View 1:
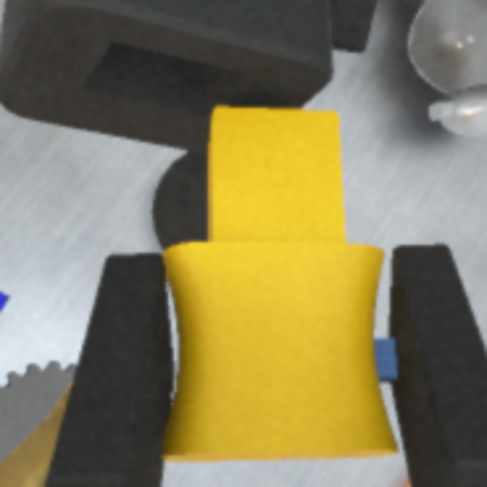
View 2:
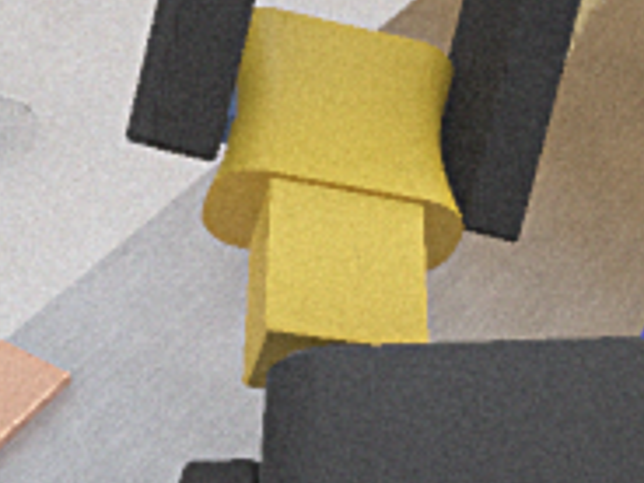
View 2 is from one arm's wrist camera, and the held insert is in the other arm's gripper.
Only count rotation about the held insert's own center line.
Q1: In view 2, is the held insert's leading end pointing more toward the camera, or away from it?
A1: Toward
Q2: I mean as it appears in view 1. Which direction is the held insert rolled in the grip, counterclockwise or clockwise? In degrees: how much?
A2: 7 degrees clockwise
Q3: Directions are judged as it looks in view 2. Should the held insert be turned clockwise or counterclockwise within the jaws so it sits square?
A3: Clockwise
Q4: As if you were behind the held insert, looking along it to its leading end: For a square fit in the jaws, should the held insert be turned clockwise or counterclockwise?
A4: Counterclockwise
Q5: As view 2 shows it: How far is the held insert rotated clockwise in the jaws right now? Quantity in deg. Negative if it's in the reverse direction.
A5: -7
